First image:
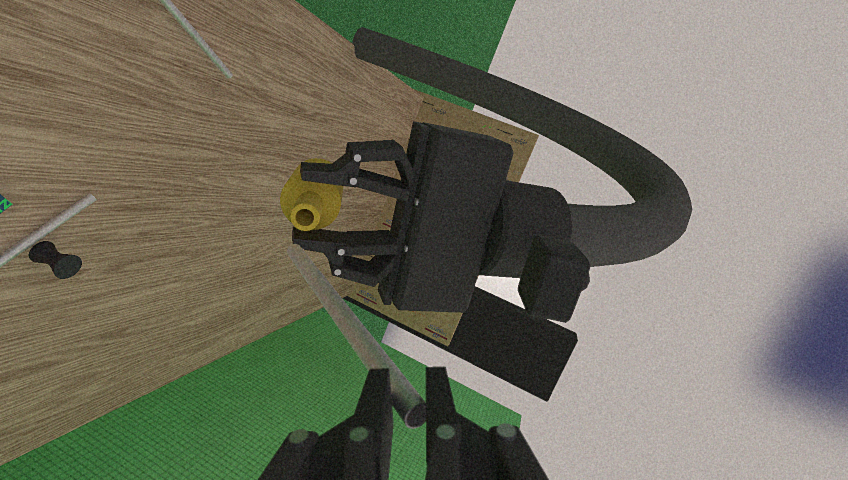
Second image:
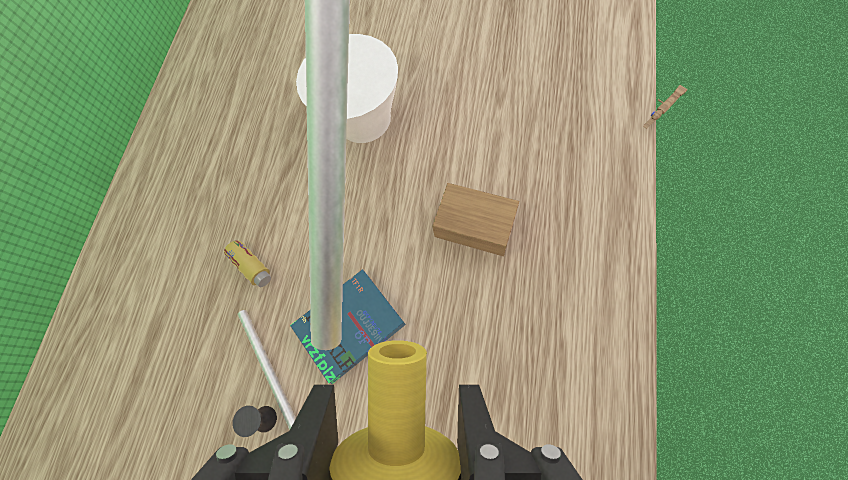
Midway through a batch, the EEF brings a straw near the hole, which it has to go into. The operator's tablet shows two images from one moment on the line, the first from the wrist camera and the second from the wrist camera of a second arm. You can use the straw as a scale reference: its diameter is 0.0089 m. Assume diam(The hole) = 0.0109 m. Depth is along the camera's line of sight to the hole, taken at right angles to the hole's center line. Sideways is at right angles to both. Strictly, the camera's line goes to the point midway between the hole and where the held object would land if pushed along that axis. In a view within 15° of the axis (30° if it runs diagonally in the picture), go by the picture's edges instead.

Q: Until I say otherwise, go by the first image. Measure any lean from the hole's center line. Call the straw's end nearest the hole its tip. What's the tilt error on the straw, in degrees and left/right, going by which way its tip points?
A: 19° left

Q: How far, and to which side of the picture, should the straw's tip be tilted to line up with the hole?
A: 19° to the right

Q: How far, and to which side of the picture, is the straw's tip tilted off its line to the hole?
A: 19° to the left

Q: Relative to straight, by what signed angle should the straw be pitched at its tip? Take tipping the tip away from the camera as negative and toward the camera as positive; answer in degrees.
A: +10°

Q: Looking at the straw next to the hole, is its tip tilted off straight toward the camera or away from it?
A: Its tip is tilted off away from the camera.

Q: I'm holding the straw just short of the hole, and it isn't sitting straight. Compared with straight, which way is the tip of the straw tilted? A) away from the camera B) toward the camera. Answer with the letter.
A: A

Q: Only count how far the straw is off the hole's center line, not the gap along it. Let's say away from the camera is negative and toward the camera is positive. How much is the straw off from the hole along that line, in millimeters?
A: -21.9 mm
